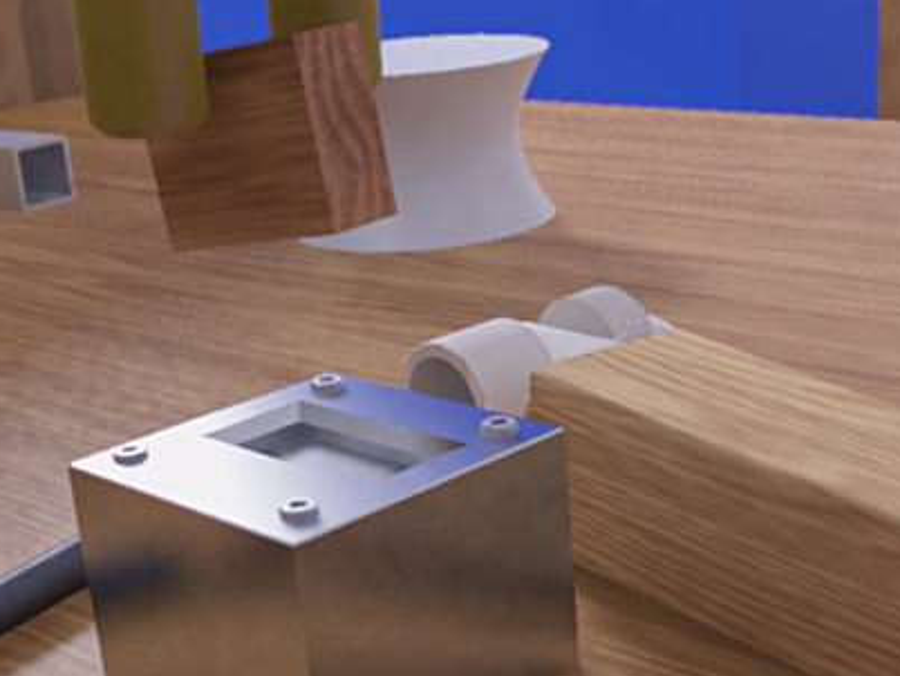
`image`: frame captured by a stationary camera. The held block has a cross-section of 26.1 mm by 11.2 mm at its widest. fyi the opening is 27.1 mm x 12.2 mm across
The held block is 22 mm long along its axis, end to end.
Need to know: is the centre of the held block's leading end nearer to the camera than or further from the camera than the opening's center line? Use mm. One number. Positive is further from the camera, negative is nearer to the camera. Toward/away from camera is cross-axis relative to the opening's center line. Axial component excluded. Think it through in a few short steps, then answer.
Leading end at [283, 233], opening at [330, 439]
Gap along the axis ≈ 24.8 mm
Pushed straight in, it lands at [307, 433]
Its miss has a component of 8.7 px further from the camera
Scale that way ≈ 2.68 px/mm
Offset = 8.7 / 2.68 = 3.2 mm
Answer: 3.2

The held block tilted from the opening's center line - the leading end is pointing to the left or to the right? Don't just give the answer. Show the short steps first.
Leading end at [283, 233]
20 mm back along its center line: [244, 60]
If it were straight, that would be at [262, 59]
The difference has a component of 18.1 px to the left
At about 8.88 px/mm, that's 18.1 / 8.88 = 2.0 mm
Its back end leans asin(2.0 / 20) = 6° that way, so its leading end points to the right
Answer: right

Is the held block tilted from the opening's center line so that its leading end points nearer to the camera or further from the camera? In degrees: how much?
6° nearer

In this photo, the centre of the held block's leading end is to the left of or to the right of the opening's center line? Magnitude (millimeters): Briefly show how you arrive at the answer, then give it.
Leading end at [283, 233], opening at [330, 439]
Gap along the axis ≈ 24.8 mm
Pushed straight in, it lands at [307, 433]
Its miss has a component of 21.7 px to the left
Scale that way ≈ 8.27 px/mm
Offset = 21.7 / 8.27 = 2.6 mm
Answer: 2.6 mm left

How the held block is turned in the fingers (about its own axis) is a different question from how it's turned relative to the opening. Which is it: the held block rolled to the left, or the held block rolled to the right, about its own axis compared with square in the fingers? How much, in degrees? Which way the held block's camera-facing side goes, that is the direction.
9° right

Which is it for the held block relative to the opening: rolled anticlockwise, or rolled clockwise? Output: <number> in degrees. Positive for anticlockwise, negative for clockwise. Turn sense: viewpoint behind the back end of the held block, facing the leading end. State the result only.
9
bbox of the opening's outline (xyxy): [221, 406, 444, 477]
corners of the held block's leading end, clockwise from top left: [172, 252], [237, 232], [398, 214], [335, 235]
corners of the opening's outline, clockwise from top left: [221, 434], [297, 406], [444, 446], [367, 477]
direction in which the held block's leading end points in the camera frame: [0.19, 0.94, 0.27]
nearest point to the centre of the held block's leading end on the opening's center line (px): [306, 237]
